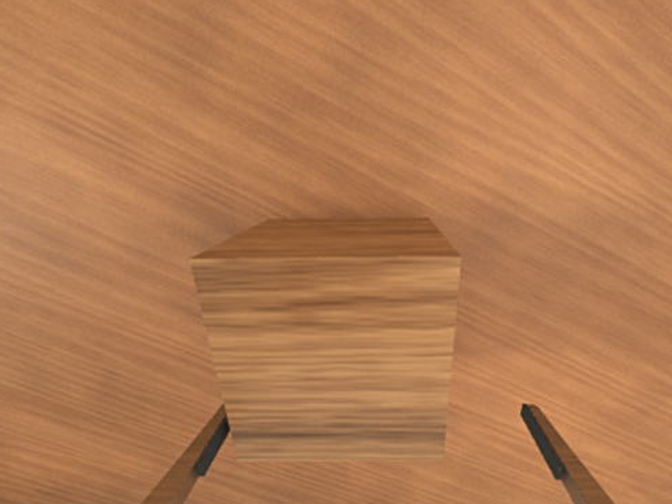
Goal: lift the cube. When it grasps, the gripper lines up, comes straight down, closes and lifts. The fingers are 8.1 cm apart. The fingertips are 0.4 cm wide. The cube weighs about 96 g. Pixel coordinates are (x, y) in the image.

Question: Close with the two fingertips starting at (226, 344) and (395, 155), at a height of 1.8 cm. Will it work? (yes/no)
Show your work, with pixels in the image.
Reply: Way in: clear.
The fingers overlap it by 3.6 cm from their tips.
They meet a corner or a slope.
That's too steep for friction to hold.
Answer: no
